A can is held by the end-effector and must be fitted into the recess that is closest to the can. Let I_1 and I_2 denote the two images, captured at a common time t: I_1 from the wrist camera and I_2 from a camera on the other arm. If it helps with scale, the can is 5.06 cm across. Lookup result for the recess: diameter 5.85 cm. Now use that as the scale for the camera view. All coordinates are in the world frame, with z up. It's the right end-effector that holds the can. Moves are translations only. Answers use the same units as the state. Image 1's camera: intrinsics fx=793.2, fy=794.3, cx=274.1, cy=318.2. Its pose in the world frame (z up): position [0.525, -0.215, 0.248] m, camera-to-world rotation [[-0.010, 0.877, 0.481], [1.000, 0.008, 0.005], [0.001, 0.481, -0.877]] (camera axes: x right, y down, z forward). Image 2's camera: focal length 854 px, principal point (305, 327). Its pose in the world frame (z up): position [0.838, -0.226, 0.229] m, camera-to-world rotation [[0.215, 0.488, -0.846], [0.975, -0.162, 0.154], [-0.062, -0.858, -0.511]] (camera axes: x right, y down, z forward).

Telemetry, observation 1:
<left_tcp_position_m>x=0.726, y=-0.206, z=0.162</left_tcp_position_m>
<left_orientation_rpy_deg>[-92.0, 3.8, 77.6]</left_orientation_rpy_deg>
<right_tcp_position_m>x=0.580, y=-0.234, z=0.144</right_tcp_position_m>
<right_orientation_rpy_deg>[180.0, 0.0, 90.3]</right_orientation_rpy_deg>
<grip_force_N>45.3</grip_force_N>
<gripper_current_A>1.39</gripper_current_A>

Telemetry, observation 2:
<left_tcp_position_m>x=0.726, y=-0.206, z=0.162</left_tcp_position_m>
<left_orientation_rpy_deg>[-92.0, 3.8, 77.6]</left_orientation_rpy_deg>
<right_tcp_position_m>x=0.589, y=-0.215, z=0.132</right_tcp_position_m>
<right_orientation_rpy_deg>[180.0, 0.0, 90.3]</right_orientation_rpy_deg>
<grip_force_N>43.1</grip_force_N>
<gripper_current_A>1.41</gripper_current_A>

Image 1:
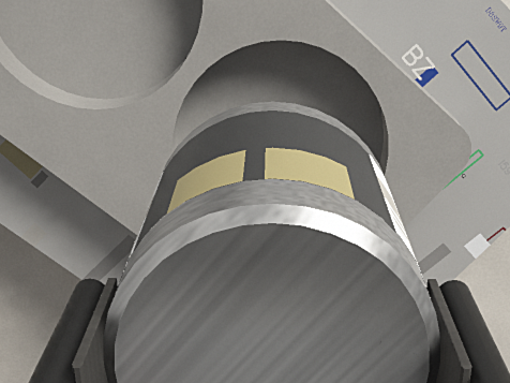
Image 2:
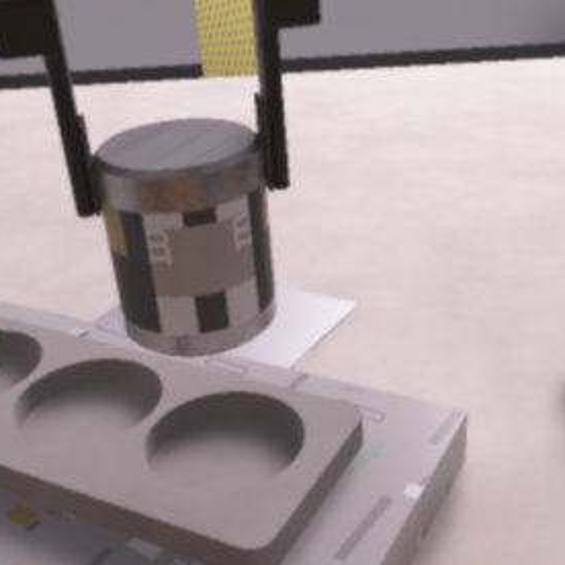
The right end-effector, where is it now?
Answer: x=0.589, y=-0.215, z=0.132

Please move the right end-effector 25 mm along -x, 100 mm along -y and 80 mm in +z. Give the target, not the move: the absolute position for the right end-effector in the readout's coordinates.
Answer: x=0.564, y=-0.315, z=0.212

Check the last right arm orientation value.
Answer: [180.0, 0.0, 90.3]
